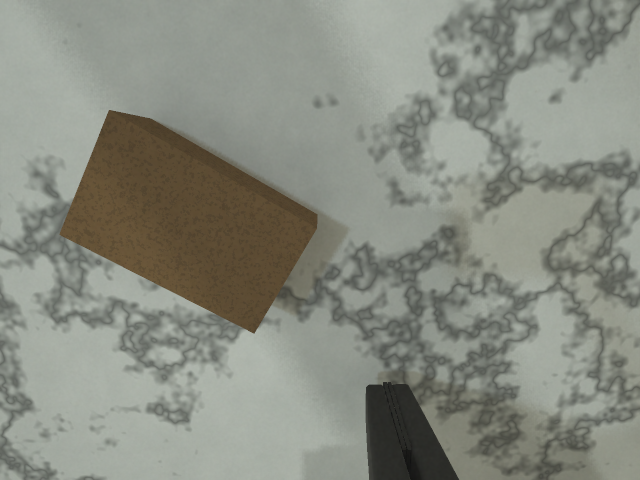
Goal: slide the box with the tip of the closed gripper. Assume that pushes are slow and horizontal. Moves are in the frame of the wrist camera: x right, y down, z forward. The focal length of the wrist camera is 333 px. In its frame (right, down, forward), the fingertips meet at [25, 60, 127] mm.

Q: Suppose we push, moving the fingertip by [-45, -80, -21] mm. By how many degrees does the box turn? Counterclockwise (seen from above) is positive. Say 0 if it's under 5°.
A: 38

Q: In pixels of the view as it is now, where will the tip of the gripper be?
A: [258, 177]

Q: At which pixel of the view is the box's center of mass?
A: [201, 223]

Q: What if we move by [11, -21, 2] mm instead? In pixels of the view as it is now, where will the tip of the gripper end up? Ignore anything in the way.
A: [414, 341]

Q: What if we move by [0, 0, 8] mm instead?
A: [382, 387]
